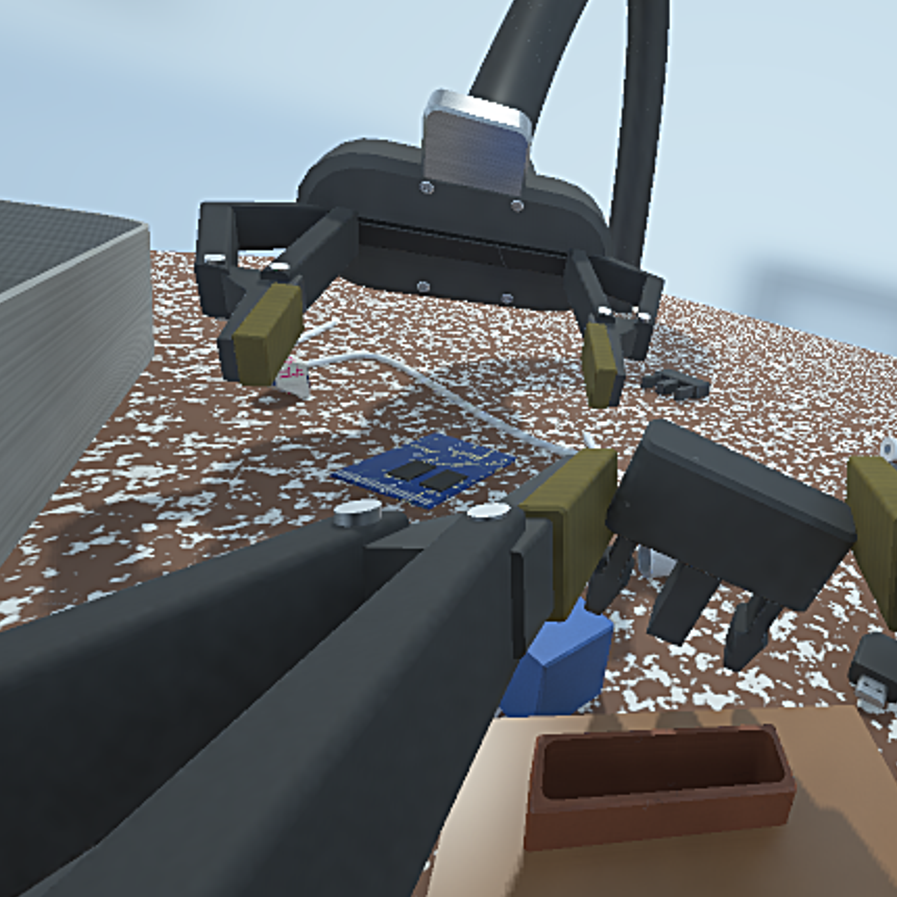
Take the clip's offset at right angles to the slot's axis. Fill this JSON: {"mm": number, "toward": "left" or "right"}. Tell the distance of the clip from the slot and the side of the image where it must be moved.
{"mm": 5.4, "toward": "right"}
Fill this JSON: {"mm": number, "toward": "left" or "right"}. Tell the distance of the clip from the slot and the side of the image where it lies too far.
{"mm": 5.4, "toward": "left"}
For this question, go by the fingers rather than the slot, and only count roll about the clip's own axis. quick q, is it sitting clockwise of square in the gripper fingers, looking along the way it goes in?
yes
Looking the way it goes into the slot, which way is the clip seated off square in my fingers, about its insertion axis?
Clockwise
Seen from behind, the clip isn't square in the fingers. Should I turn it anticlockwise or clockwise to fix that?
anticlockwise
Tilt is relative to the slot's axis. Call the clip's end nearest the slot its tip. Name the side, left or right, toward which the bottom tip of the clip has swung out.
left
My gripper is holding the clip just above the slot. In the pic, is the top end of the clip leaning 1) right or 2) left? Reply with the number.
1
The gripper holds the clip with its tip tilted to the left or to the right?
The tip is tilted to the left.
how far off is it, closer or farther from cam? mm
farther, 23.1 mm
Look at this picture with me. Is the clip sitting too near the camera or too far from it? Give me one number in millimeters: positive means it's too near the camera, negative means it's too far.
-23.1 mm
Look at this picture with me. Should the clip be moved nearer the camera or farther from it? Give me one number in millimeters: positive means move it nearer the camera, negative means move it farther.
+23.1 mm
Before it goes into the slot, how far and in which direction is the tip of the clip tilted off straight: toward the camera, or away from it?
8.4° away from the camera
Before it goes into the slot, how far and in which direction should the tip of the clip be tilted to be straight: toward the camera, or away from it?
8.4° toward the camera
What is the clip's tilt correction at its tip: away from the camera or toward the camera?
The tip needs 8.4° toward the camera.
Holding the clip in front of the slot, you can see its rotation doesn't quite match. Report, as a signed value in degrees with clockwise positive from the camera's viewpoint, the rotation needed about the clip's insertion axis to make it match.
-15.8 degrees
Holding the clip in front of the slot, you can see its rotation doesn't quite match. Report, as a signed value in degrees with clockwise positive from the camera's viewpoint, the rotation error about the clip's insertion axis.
+15.8 degrees
